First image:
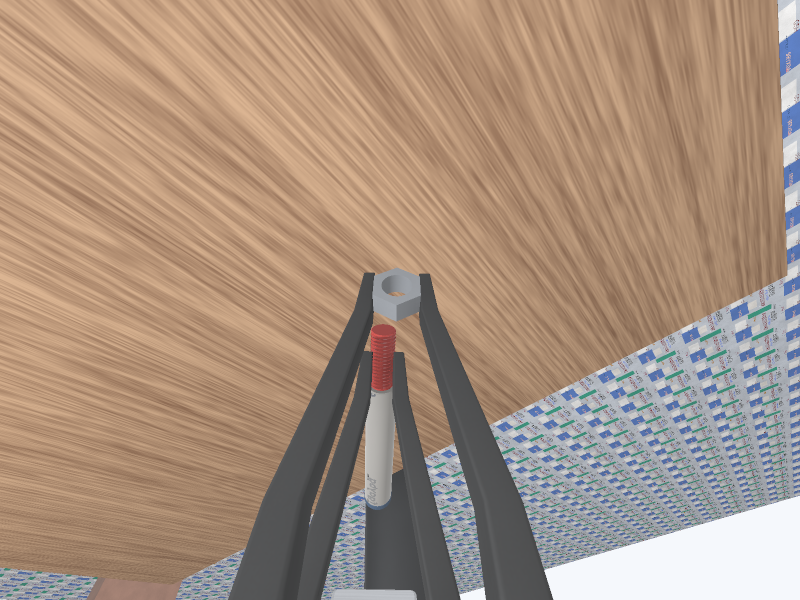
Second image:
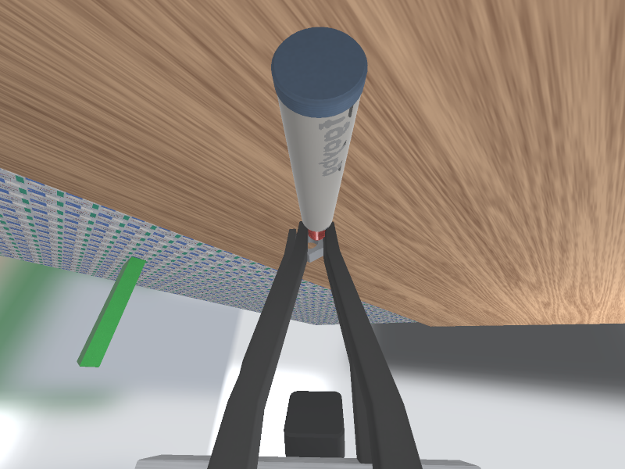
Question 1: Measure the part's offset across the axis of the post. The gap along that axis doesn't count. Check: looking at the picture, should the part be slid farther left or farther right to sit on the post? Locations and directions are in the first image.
Farther left
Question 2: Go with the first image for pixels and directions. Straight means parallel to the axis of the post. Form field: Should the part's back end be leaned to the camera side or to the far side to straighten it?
The back end should be leaned 24° to the far side.
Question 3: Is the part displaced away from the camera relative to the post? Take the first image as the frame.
No
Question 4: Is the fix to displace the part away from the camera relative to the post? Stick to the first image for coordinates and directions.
Yes
